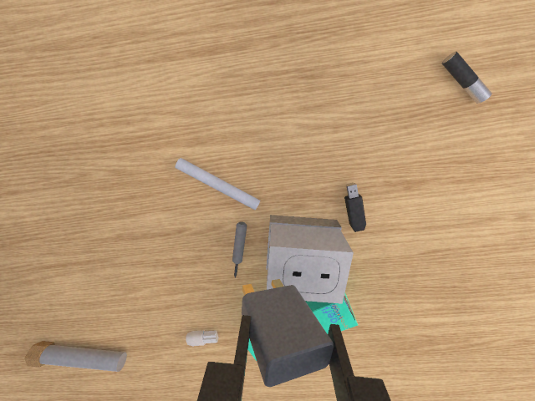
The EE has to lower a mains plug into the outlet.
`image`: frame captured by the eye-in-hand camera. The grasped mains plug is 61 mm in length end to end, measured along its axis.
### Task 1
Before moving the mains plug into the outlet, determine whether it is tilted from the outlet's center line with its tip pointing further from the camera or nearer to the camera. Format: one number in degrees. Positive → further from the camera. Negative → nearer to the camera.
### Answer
-5
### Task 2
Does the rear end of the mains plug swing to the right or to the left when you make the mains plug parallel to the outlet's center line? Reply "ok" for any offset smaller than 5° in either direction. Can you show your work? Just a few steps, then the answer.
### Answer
Tip at [261, 283]
50 mm back along its center line: [291, 345]
If it were straight, that would be at [255, 347]
The difference has a component of 35.6 px to the right
At about 1.88 px/mm, that's 35.6 / 1.88 = 18.9 mm
Its rear end leans asin(18.9 / 50) = 22° that way, so its tip points to the left
=> Left
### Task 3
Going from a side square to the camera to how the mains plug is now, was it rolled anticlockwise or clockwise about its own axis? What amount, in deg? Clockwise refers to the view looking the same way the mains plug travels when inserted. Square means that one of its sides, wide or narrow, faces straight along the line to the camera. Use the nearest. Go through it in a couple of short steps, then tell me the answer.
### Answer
Across its tip, its midline runs from [242, 287] to [279, 280]
Square to the camera, that would run from [243, 293] to [278, 274]
So it's rolled about 25° clockwise
=> Clockwise, 25°
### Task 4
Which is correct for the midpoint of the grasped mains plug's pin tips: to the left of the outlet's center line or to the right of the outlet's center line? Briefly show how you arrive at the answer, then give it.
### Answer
Tip at [261, 283], outlet at [311, 275]
Gap along the axis ≈ 14.9 mm
Pushed straight in, it lands at [262, 271]
Its miss has a component of 48.4 px to the left
Scale that way ≈ 1.28 px/mm
Offset = 48.4 / 1.28 = 37.8 mm
=> Left
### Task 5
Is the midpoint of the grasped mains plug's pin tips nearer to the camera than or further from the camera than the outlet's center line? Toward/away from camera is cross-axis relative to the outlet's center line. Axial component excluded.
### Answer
Nearer
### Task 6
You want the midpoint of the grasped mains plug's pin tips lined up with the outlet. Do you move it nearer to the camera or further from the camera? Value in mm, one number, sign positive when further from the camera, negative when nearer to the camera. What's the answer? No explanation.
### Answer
5.8
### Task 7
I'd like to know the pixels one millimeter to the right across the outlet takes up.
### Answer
1.3
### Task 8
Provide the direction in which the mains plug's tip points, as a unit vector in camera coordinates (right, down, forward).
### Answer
[-0.35, -0.35, 0.87]
